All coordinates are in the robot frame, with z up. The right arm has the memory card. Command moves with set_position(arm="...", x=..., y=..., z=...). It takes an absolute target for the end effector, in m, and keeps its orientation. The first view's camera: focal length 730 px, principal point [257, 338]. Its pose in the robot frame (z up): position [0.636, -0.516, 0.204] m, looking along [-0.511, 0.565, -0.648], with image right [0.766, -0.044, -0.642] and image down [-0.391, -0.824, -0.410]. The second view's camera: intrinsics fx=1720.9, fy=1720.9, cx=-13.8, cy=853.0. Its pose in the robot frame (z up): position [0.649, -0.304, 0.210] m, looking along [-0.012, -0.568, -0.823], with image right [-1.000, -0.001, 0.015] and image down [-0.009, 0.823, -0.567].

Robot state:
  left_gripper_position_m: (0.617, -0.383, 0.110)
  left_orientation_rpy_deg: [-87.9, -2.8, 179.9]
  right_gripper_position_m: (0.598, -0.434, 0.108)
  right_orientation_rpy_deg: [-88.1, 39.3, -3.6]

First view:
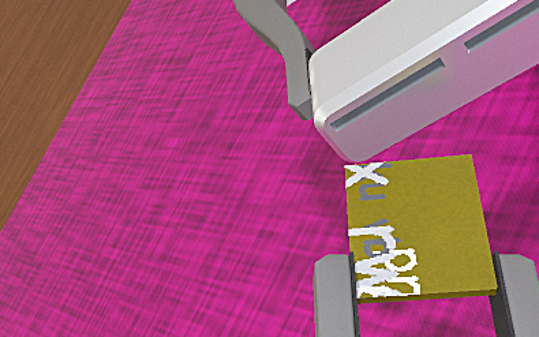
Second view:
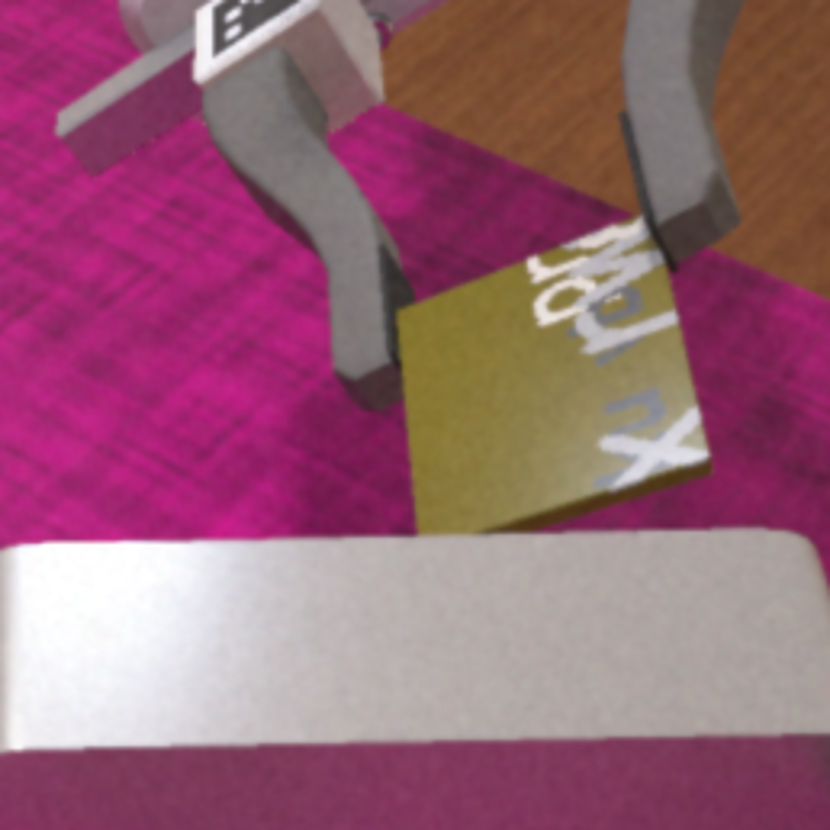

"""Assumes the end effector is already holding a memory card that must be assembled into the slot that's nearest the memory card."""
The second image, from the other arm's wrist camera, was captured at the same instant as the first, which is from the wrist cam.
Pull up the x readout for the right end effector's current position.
0.598 m

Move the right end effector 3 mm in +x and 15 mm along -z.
set_position(arm="right", x=0.601, y=-0.434, z=0.093)
